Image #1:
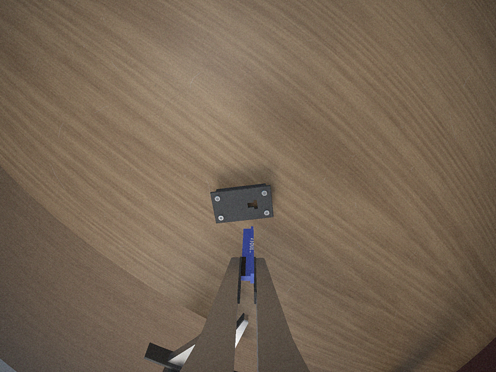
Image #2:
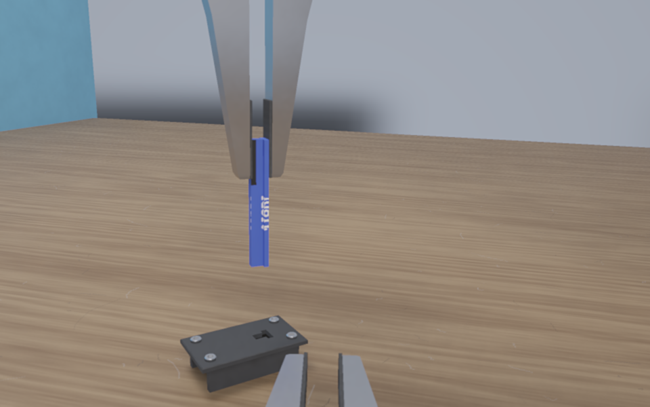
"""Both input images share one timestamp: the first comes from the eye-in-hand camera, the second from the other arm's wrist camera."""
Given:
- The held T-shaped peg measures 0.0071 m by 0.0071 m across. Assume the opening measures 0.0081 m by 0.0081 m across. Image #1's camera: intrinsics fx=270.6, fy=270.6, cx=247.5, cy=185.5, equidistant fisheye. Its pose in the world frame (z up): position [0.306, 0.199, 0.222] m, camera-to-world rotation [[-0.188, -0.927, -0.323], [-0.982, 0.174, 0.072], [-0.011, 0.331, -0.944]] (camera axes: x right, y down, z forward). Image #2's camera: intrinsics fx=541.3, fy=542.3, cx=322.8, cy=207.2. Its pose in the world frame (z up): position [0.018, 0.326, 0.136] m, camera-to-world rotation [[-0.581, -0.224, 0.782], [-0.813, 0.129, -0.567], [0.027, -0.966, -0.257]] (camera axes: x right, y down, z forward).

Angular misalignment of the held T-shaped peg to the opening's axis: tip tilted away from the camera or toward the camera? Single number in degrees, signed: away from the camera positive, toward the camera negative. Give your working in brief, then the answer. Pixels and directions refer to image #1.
If it were straight, the held T-shaped peg would be seen about 29° from end-on
It's seen about 29° from end-on
Its back end leans 29 - 29 = 0°
Answer: 0
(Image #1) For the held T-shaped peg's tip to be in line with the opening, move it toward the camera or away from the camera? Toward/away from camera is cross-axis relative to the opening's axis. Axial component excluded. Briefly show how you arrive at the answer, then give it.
Image #1: tip at (248, 230), opening at (252, 204)
Image #2: tip at (258, 264), opening at (261, 335)
Let g be the gap along the axis, d the offset away from image #1's camera, and s the offset to the right in image #1
s ≈ -3.0 mm
In image #1 it looks 18.6 mm out along the axis: 0.4 g + 0.92 d + 0.02 s = 18.6
In image #2 it looks 29.9 mm out along the axis: 0.88 g - 0.45 d + 0.15 s = 29.9
Solving: g = 36.7 mm, d = 4.3 mm
Answer: Toward
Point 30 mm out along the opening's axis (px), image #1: (252, 221)
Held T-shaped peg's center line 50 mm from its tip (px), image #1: (247, 273)
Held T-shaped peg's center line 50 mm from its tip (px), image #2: (257, 150)
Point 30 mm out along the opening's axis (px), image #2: (261, 274)
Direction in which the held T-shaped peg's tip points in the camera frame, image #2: [-0.03, 0.97, 0.26]
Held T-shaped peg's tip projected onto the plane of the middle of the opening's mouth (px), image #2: (258, 340)
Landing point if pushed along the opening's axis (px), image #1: (248, 209)
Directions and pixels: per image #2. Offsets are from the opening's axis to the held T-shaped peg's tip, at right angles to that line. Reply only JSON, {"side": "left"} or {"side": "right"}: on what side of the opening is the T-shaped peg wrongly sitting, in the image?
{"side": "left"}
